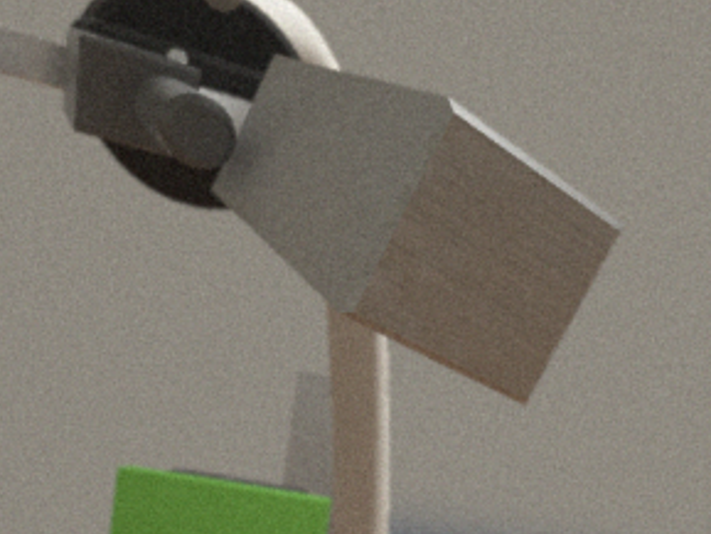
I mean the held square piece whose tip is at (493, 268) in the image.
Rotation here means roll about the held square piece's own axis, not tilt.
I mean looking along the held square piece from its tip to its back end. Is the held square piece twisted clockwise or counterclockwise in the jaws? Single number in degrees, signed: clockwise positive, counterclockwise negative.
17
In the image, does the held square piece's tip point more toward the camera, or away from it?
toward
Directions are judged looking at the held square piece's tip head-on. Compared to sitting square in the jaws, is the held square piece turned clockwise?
yes
